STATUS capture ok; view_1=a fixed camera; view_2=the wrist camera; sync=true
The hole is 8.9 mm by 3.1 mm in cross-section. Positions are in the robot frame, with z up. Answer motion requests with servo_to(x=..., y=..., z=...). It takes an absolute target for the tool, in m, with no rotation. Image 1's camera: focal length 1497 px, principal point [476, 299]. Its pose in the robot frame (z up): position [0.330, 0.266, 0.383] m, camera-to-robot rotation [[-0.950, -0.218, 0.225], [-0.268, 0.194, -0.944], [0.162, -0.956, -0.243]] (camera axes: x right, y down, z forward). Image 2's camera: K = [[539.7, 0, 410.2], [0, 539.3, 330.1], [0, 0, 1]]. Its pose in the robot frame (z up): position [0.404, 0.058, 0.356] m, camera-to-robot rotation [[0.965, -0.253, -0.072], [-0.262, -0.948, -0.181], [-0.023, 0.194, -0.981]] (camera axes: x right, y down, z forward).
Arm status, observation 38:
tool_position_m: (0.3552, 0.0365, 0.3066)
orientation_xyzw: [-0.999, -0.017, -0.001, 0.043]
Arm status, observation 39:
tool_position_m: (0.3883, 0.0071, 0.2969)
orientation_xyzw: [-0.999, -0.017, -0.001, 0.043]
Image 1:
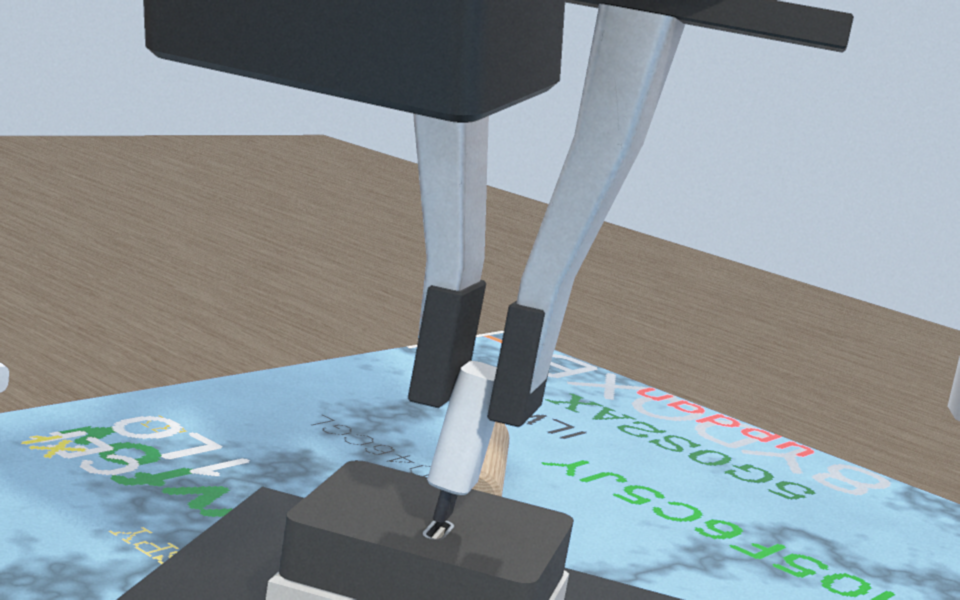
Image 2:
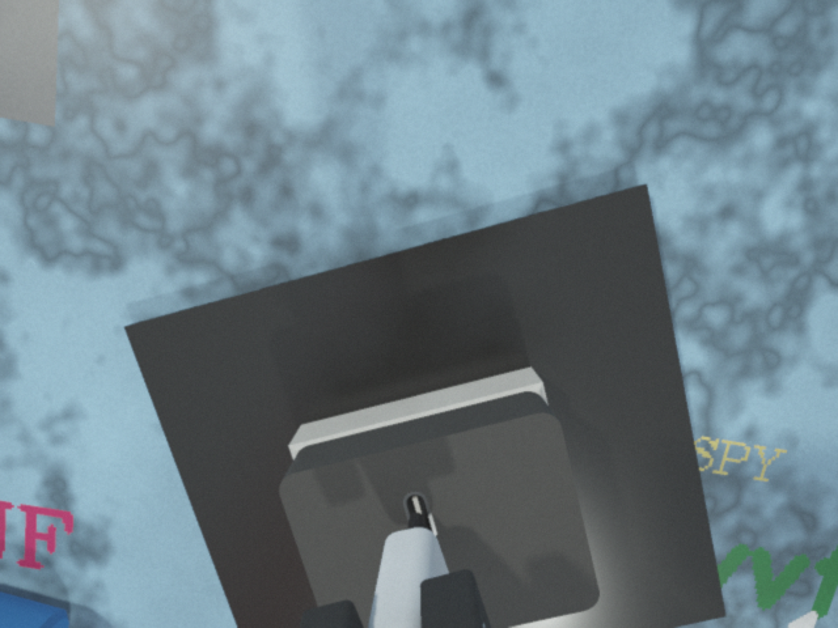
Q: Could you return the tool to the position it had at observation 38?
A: servo_to(x=0.3552, y=0.0365, z=0.3066)
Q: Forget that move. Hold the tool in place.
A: servo_to(x=0.3883, y=0.0071, z=0.2969)
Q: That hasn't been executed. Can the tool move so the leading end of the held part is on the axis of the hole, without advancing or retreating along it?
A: servo_to(x=0.3883, y=0.0084, z=0.2969)
